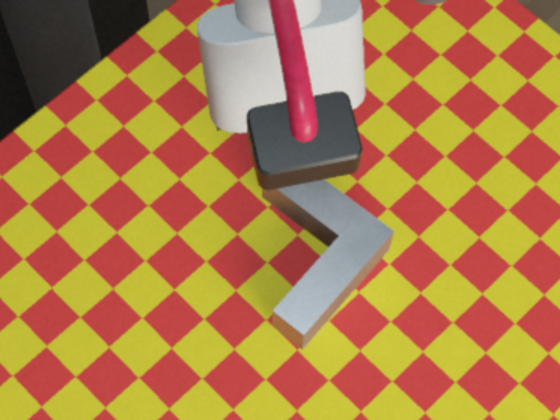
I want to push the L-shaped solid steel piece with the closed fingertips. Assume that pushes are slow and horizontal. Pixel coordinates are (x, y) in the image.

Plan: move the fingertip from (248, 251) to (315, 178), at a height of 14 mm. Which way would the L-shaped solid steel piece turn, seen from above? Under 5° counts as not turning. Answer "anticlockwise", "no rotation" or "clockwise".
clockwise
